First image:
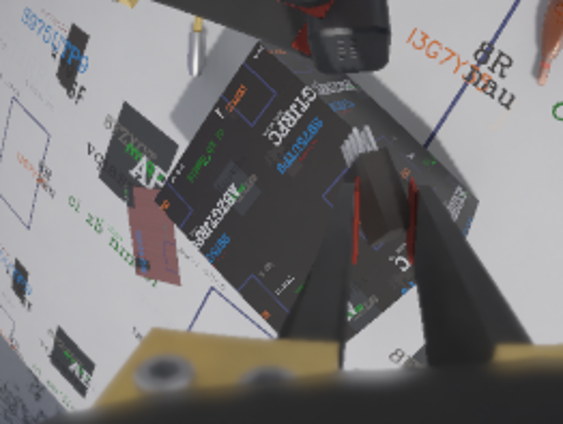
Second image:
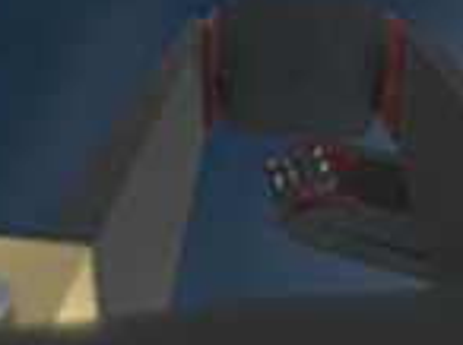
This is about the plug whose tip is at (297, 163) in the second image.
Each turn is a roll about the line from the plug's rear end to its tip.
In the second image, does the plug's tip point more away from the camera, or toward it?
Toward
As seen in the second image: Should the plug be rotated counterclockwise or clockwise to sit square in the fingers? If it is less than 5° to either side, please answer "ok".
Clockwise
